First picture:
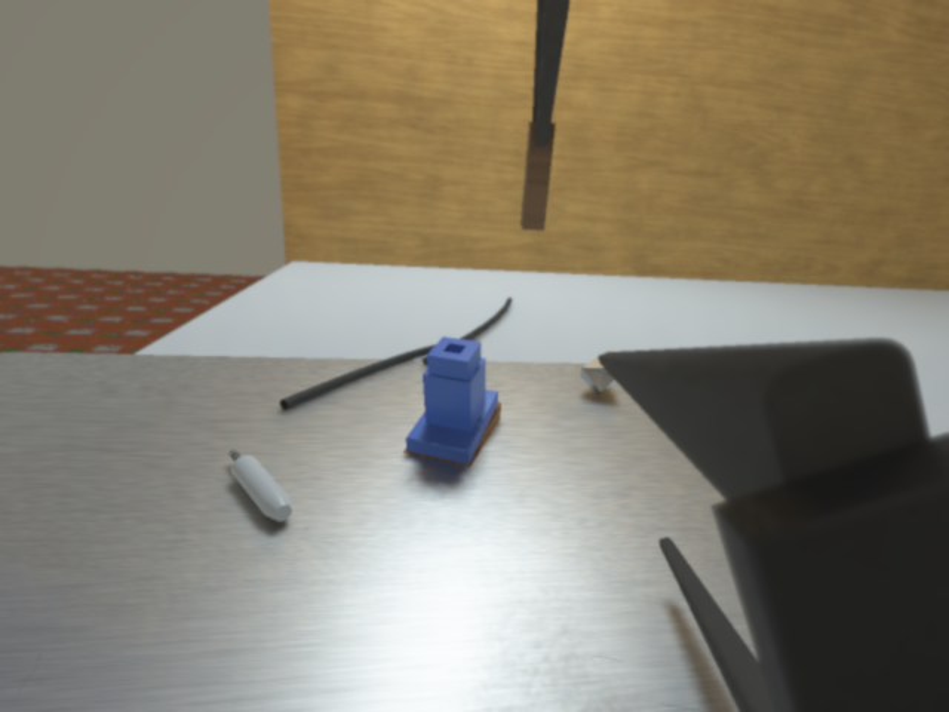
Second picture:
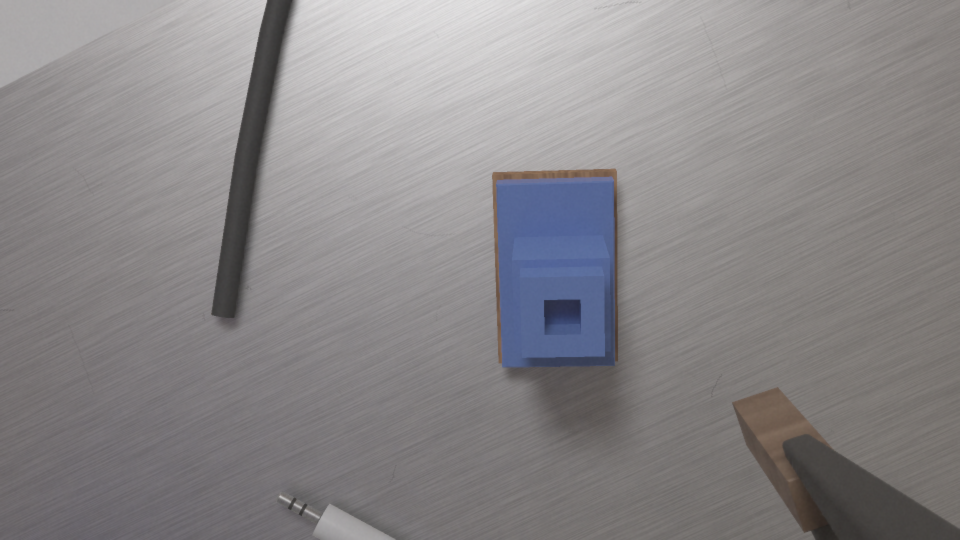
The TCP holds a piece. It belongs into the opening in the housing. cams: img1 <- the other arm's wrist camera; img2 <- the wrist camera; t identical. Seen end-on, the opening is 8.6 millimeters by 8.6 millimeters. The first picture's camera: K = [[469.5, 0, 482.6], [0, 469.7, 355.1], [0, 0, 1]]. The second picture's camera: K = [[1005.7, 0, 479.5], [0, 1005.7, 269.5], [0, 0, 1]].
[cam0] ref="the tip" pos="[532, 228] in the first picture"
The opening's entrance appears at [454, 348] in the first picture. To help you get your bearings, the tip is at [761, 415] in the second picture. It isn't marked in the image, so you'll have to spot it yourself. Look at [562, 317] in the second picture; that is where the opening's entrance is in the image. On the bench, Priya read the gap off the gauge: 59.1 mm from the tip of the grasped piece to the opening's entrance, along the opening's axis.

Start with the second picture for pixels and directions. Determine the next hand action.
Tilt the piece's rear end 2° left and 3° away from the camera, pivoting on its tip. Twist it 18° clockwise, as seen from its rear end. Shift the piece 31.5 mm left and 11.6 mm toward the camera. Then slide it straight in.
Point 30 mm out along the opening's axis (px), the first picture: [453, 287]
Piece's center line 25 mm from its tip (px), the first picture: [538, 157]
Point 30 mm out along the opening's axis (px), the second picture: [565, 357]
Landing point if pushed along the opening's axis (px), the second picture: [706, 321]
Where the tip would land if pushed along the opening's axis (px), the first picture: [524, 361]
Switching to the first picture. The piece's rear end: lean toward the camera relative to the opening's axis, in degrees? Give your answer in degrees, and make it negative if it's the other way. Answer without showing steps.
-3
